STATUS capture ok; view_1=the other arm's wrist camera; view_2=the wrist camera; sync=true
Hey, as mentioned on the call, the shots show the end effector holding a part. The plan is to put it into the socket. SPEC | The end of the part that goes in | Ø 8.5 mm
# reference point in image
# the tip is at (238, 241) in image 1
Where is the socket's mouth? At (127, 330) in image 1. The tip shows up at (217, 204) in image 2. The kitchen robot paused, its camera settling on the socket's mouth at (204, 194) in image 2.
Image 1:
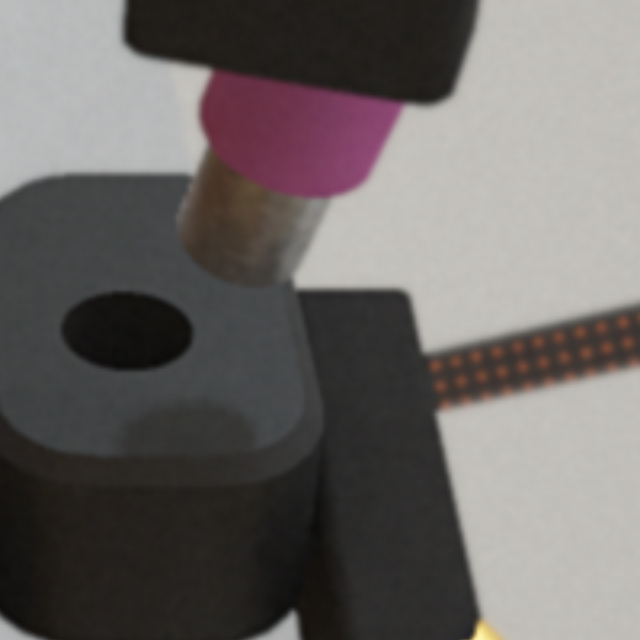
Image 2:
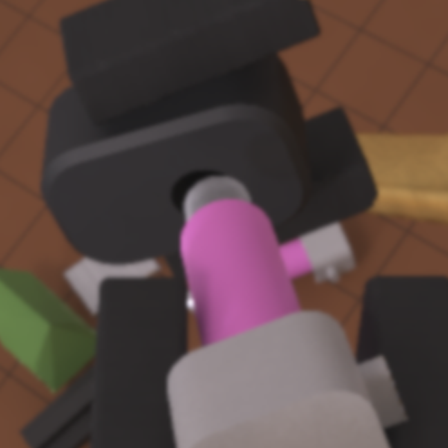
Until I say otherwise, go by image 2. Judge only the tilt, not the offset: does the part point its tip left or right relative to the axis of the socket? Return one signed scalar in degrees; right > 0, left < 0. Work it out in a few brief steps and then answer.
Tip at (217, 204)
30 mm back along its center line: (252, 330)
If it were straight, that would be at (223, 386)
The difference has a component of 29.7 px right
At about 9.1 px/mm, that's 29.7 / 9.1 = 3.3 mm
Its rear end leans asin(3.3 / 30) = 6° that way, so its tip points left
Final answer: -6
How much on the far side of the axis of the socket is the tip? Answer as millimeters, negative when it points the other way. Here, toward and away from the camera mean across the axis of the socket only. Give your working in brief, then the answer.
Image 2: tip at (217, 204), socket at (204, 194)
Image 1: tip at (238, 241), socket at (127, 330)
Let g be the gap along the axis, d the offset away from image 2's camera, and s the offset to the right in image 2
s ≈ 1.7 mm
In image 2 it looks 1.3 mm out along the axis: 0.67 g + 0.74 d - 0.01 s = 1.3
In image 1 it looks 6.8 mm across the axis (right is positive): -0.97 d - 0.22 s = 6.8
Solving: g = 10.1 mm, d = -7.4 mm
Final answer: -7.4
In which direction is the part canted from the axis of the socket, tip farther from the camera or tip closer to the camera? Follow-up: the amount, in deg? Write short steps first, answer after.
If it were straight, the part would be seen about 43° from end-on
It's seen about 28° from end-on
Its rear end leans 43 - 28 = 15° closer to the camera, so its tip points farther from the camera
Final answer: farther, 15 deg
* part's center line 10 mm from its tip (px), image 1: (288, 128)
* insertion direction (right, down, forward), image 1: [0.00, 0.83, 0.56]
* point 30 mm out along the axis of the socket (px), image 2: (208, 361)
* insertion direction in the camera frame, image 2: [-0.01, -0.69, 0.73]
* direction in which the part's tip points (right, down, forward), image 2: [-0.12, -0.46, 0.88]
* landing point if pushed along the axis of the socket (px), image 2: (215, 153)
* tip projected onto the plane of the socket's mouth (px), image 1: (227, 365)
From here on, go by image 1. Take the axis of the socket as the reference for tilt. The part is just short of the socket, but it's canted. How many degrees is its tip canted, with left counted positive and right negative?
+14°
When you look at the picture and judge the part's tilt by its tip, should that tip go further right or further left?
The tip should go further right.
